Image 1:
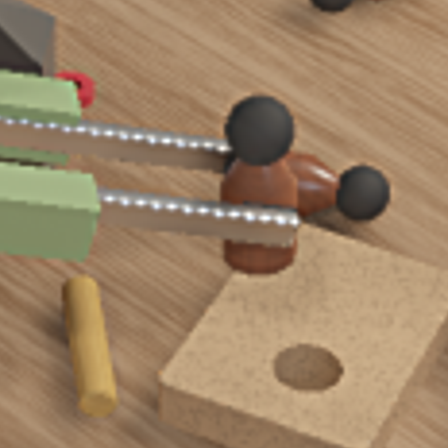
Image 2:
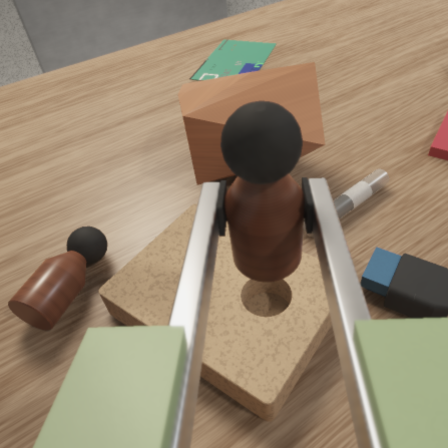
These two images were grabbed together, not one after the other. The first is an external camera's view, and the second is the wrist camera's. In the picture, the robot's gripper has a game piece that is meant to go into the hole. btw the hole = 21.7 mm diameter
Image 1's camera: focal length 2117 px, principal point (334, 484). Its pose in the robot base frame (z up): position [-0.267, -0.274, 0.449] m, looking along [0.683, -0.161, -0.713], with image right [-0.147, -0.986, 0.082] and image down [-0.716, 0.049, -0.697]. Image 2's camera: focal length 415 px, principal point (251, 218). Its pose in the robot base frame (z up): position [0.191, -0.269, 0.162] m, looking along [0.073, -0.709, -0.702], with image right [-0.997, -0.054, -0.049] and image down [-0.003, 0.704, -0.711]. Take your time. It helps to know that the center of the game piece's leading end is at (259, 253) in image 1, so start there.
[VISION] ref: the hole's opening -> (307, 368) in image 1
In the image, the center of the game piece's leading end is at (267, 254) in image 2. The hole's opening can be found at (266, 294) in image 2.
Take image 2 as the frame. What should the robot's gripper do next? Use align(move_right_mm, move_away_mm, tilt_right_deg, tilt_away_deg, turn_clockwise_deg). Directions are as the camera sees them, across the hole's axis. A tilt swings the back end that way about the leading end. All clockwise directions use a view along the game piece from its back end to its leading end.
align(-0.9, 17.8, 1, 3, 0)
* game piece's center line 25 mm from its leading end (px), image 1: (259, 183)
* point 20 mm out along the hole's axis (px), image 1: (312, 318)
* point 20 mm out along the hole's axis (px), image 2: (265, 264)
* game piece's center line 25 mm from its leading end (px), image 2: (264, 196)
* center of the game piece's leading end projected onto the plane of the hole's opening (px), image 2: (269, 332)
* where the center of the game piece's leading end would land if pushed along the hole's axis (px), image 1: (250, 374)
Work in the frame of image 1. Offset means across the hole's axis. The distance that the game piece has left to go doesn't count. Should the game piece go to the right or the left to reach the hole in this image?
The right
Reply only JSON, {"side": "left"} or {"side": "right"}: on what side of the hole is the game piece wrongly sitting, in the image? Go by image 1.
{"side": "left"}
